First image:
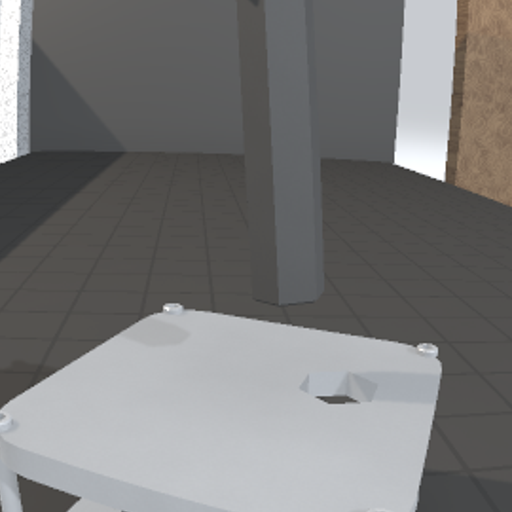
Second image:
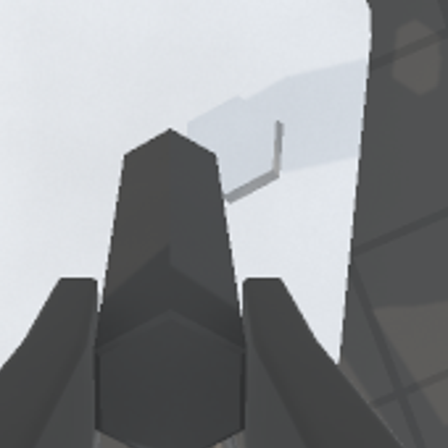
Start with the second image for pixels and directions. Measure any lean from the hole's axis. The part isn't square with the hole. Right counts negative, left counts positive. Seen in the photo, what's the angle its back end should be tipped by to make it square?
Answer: -6°

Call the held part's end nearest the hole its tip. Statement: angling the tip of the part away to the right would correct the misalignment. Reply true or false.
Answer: false

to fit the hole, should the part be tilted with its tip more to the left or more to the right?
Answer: left

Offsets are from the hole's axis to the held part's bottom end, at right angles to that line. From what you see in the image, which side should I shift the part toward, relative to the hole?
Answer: The right

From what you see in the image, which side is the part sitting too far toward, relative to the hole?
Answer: The left

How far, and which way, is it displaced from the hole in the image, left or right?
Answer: 15 mm left
